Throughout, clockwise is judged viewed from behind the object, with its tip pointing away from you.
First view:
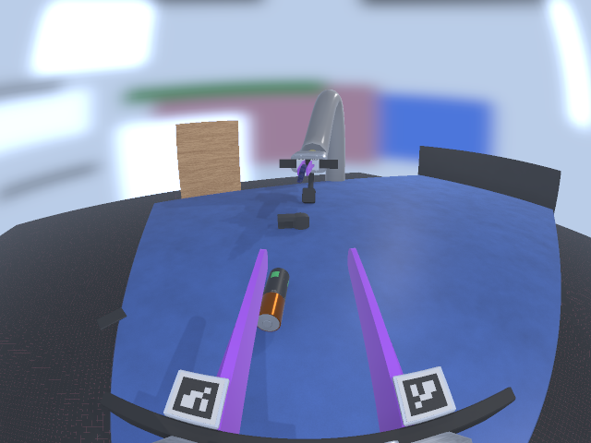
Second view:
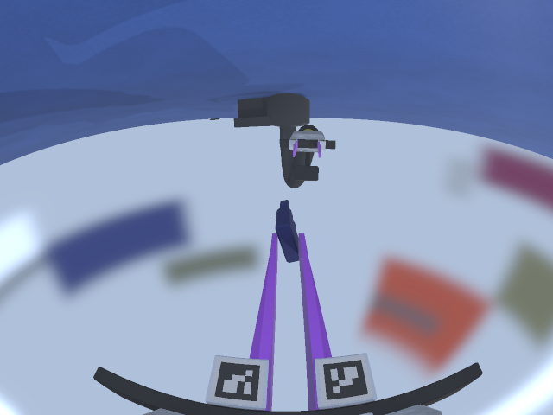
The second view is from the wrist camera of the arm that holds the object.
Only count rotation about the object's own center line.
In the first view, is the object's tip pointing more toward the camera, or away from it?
toward
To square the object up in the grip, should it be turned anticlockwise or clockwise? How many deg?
15° clockwise
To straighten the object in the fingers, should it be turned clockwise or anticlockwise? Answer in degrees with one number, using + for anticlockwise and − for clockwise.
-15
